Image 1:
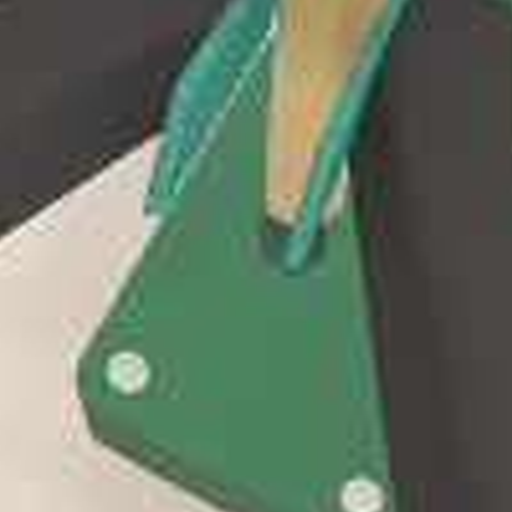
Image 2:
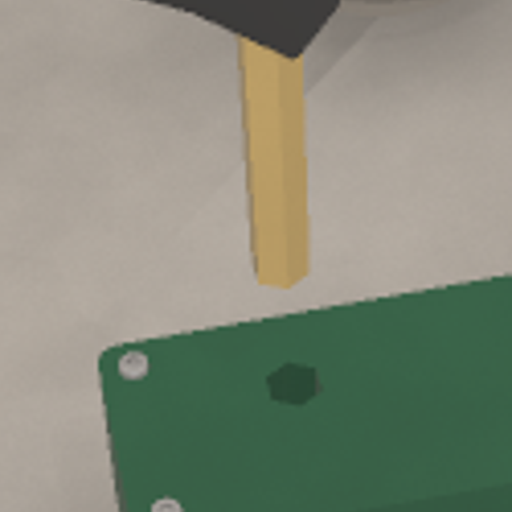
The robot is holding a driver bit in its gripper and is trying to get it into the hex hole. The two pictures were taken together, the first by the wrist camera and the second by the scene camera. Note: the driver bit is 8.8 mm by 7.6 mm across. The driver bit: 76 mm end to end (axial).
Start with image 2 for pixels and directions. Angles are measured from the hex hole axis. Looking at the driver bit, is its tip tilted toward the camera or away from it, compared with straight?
toward

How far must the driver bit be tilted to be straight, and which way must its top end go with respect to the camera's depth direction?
2 degrees, top end toward the camera

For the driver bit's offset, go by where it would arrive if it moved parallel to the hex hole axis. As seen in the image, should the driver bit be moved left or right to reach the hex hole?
Right

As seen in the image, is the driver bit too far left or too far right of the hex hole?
Too far left
